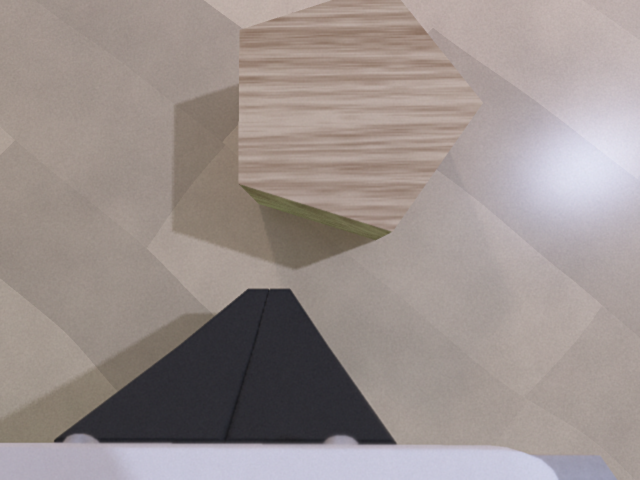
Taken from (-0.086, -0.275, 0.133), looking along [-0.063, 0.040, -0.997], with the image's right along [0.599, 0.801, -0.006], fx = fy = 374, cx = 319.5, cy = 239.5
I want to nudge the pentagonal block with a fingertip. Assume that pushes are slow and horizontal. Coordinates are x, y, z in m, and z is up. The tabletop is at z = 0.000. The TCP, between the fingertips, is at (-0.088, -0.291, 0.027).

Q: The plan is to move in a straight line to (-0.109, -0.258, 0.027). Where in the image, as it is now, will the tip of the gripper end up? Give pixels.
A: (320, 169)

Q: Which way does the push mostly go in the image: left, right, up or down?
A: up

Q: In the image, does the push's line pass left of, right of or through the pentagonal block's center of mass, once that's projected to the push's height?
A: Through it

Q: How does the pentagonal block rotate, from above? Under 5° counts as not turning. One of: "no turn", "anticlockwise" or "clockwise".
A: no turn
